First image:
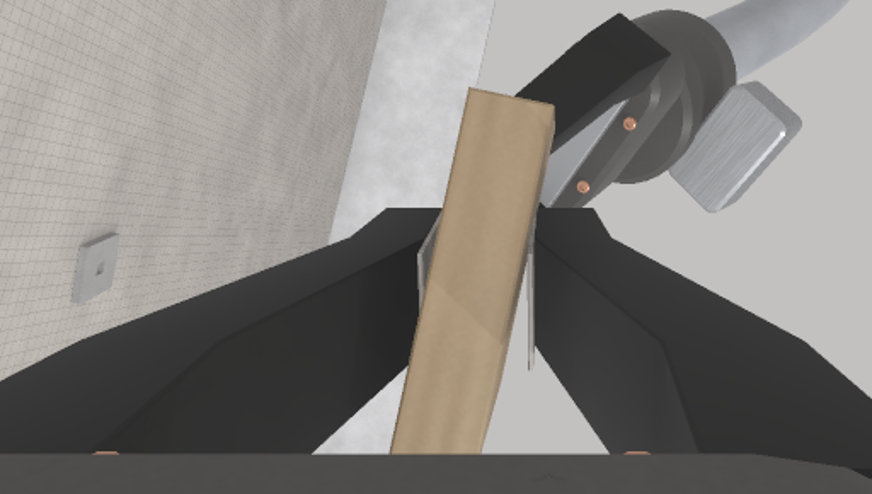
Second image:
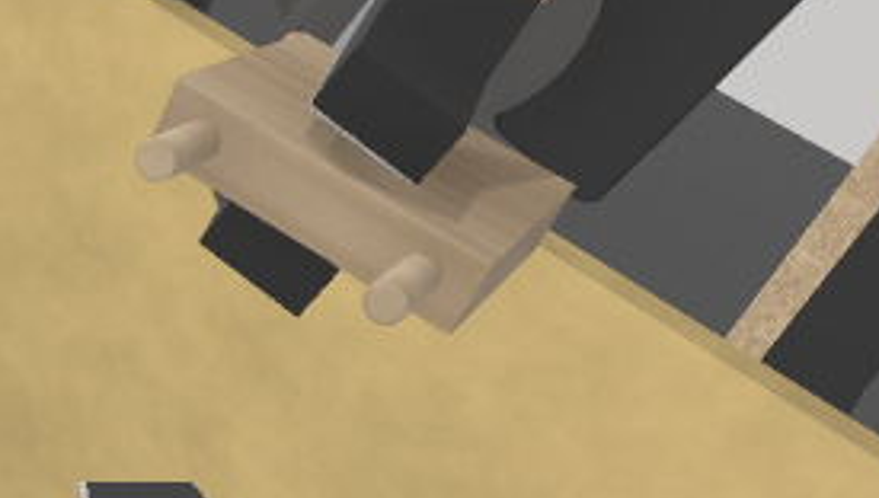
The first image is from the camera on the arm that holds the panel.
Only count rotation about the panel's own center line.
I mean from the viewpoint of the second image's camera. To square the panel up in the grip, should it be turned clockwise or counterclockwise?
clockwise

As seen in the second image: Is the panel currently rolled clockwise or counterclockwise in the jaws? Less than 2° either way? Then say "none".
counterclockwise

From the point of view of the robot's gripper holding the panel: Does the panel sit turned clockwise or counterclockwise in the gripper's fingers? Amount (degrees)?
clockwise, 12°
